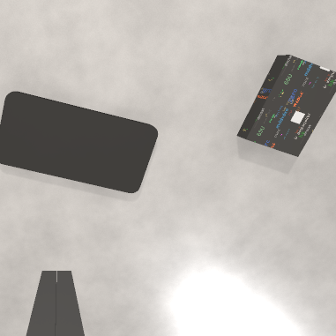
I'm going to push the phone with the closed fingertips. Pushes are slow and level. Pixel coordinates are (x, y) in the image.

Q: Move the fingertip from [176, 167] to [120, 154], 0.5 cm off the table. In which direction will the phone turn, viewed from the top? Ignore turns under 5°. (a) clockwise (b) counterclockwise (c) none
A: c
